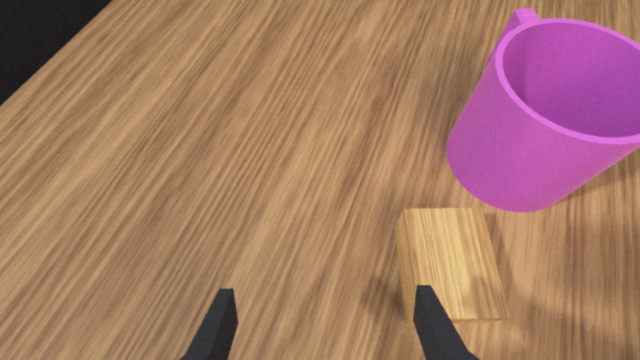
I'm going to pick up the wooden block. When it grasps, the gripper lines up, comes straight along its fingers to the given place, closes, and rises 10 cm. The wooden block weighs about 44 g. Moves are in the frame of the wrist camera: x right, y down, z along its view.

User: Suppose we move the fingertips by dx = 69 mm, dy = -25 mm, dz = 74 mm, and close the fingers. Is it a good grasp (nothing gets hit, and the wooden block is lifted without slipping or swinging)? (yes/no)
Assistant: yes

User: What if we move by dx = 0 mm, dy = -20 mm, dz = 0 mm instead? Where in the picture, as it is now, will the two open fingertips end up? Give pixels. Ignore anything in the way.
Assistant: [236, 249] and [414, 246]

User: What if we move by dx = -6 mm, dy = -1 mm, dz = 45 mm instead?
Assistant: [247, 269] and [376, 267]
